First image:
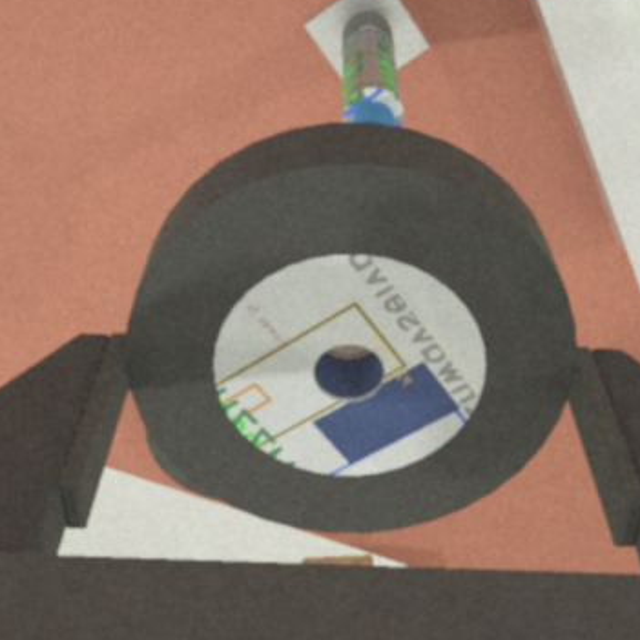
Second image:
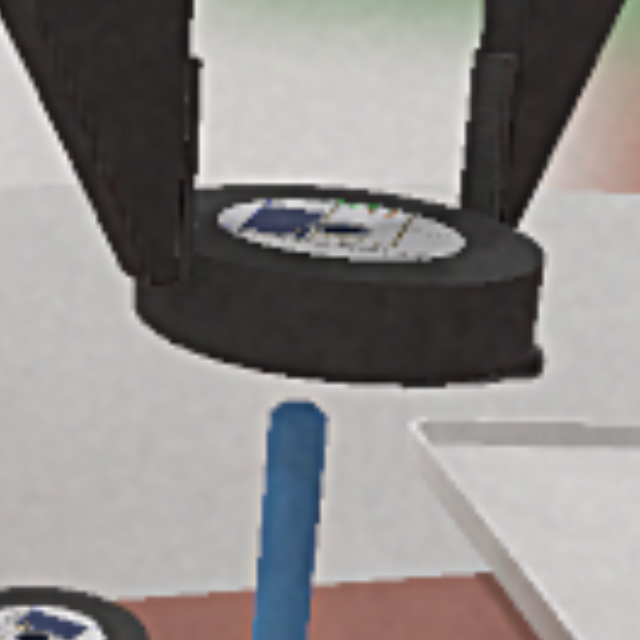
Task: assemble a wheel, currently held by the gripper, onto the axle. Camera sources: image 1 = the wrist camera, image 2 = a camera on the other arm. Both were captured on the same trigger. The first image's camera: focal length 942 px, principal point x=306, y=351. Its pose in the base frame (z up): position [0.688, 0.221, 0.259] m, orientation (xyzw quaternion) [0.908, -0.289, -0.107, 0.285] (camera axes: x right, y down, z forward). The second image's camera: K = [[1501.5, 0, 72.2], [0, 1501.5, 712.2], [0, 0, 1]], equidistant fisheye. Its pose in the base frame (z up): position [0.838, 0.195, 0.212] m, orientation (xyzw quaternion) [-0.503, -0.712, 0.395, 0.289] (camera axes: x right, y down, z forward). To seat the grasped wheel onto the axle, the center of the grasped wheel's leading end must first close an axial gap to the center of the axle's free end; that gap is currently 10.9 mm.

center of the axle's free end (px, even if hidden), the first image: x=384, y=272
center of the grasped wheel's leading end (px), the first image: x=348, y=316
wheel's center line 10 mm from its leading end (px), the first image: x=348, y=361
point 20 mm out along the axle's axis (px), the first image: x=391, y=358
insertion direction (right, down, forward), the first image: [0.03, -0.58, 0.81]
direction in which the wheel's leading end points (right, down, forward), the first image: [0.03, -0.57, 0.82]
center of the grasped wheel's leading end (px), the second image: x=333, y=320
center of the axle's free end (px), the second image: x=299, y=405
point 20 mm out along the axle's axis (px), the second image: x=310, y=256
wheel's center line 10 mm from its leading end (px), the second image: x=340, y=246
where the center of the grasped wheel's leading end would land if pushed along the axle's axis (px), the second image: x=326, y=399
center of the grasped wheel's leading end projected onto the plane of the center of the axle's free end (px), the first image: x=347, y=272
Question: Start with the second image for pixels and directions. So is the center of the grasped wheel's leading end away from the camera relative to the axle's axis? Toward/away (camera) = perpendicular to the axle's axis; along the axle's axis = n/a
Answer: yes
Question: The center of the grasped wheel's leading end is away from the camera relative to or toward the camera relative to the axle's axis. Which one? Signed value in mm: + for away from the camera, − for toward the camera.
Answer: 3.6
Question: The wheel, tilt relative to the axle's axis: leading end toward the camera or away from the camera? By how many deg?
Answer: 0.7° away
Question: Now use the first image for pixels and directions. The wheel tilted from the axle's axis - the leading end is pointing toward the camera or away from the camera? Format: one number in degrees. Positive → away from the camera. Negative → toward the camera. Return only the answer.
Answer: 0.9
